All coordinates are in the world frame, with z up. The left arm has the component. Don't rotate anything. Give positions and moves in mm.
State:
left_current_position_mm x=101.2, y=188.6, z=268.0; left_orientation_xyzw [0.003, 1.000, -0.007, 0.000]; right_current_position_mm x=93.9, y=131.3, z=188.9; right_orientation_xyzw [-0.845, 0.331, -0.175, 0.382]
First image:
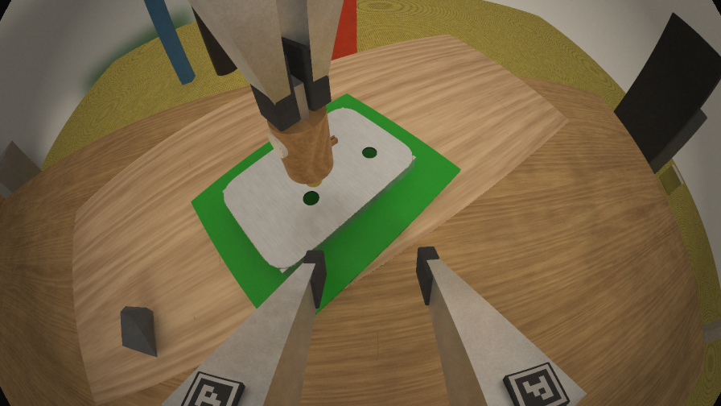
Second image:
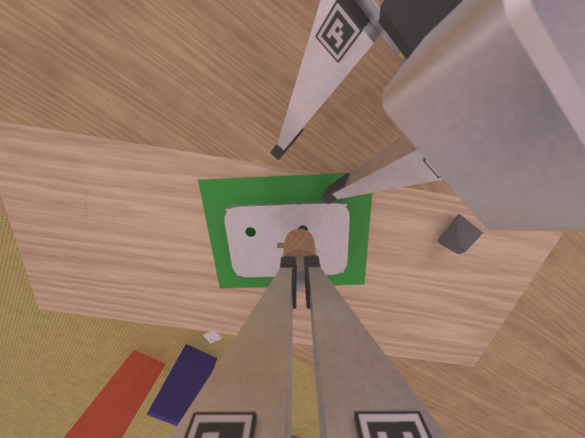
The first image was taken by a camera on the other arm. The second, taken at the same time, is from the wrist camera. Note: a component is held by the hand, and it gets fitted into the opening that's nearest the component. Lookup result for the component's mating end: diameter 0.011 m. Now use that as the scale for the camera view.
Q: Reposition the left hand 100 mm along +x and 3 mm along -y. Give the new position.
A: x=201.2, y=185.6, z=268.0
